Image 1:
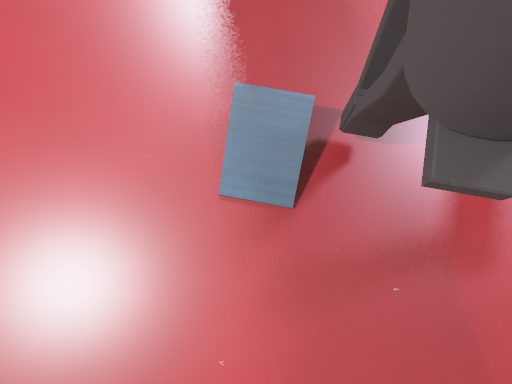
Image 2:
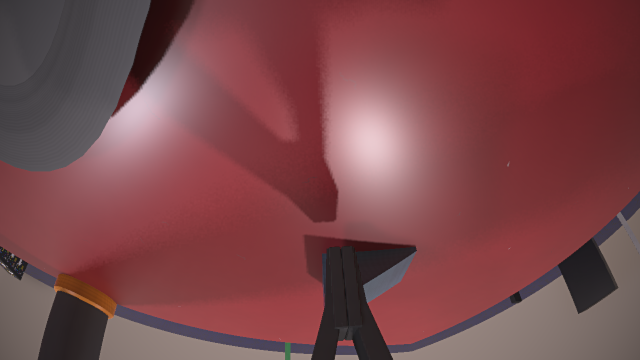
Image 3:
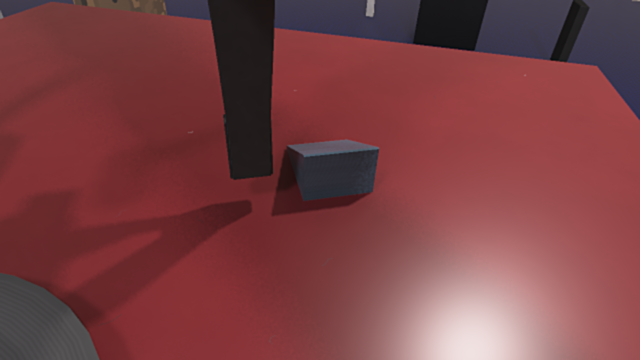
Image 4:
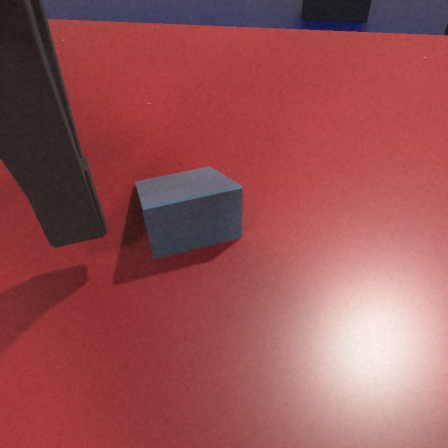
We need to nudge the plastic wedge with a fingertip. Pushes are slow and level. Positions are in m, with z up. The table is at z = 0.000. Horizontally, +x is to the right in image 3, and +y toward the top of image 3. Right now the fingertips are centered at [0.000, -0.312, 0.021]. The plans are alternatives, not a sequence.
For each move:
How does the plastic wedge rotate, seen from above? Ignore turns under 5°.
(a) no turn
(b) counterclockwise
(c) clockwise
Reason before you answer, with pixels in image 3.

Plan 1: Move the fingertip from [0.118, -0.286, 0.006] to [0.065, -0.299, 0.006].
Center of mass: [331, 162]
Path: [438, 173] to [360, 182]
Looking along the push, its line passes 0.017 m left of the center of mass.
Pushing on the left turns it clockwise.
Answer: c

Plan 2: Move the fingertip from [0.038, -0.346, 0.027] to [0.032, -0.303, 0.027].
Center of mass: [331, 162]
Path: [317, 204] to [306, 155]
Looking along the push, its line passes 0.018 m left of the center of mass.
Pushing on the left turns it clockwise.
Answer: c

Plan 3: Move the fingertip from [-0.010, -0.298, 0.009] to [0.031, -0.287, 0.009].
Center of mass: [331, 162]
Path: [238, 173] to [305, 165]
Looking along the push, its line passes 0.003 m left of the center of mass.
That leaves almost no lever to turn it.
Answer: a

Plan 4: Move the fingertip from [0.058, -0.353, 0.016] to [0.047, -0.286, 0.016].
Center of mass: [331, 162]
Path: [356, 232] to [331, 156]
The line of the push goes through the center of mass.
That leaves almost no lever to turn it.
Answer: a

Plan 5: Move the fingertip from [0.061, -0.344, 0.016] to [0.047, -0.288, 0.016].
Center of mass: [331, 162]
Path: [361, 219] to [332, 157]
The line of the push goes through the center of mass.
That leaves almost no lever to turn it.
Answer: a

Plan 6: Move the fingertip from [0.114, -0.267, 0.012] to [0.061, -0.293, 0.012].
Center of mass: [331, 162]
Path: [428, 148] to [353, 168]
Looking along the push, its line passes 0.012 m left of the center of mass.
Pushing on the left turns it clockwise.
Answer: c

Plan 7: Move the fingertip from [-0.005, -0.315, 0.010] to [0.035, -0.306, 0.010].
Center of mass: [331, 162]
Path: [243, 190] to [311, 182]
Looking along the push, its line passes 0.016 m right of the center of mass.
Pushing on the right turns it counterclockwise.
Answer: b

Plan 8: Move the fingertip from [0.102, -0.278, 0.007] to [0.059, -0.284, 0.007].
Center of mass: [331, 162]
Path: [412, 163] to [349, 166]
The line of the push goes through the center of mass.
That leaves almost no lever to turn it.
Answer: a
